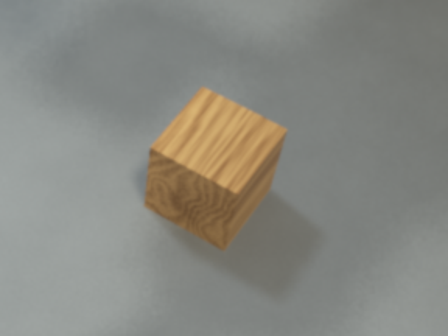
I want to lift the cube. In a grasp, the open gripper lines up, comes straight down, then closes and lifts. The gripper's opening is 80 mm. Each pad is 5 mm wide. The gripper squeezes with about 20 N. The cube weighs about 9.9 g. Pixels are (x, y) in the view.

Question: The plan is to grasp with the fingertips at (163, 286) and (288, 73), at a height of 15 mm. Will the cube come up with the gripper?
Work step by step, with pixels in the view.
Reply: Way in: clear.
The fingers overlap it by 10 mm from their tips.
Width at the pads: 25 mm
Once gripped, the pads press on it about 5° from head-on.
Weight: about 9.9 g
Center of mass: (213, 169), 5 mm horizontally from the middle of where it's gripped
The pads can hold that.
Answer: Yes.
